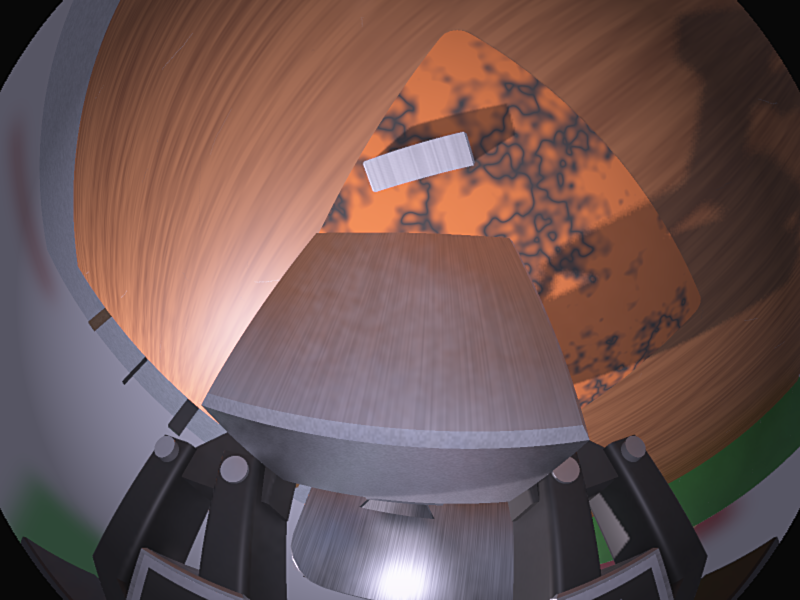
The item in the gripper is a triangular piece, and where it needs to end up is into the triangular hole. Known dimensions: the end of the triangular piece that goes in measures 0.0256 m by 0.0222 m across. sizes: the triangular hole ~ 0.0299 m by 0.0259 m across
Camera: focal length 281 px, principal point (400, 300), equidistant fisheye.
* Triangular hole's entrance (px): (400, 495)
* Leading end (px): (406, 483)
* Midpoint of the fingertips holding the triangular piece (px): (399, 391)
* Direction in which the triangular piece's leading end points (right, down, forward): [0.03, 0.78, 0.62]
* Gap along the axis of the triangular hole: 18.5 mm
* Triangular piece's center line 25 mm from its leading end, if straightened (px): (407, 453)

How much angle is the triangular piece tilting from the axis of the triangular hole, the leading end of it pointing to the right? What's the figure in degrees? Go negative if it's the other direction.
1

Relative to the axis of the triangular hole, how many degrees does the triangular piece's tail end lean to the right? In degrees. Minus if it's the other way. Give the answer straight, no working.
-1

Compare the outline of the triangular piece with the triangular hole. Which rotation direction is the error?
Counterclockwise

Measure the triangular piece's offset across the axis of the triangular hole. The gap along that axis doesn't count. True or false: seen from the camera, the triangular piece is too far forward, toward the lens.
True

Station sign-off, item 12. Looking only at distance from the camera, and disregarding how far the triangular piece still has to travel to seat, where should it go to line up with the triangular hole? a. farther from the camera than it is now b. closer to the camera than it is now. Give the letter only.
a

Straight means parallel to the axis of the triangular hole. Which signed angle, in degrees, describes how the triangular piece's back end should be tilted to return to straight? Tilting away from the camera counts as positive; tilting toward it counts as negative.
+7°

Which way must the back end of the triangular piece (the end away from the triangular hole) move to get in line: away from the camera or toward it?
Away from the camera
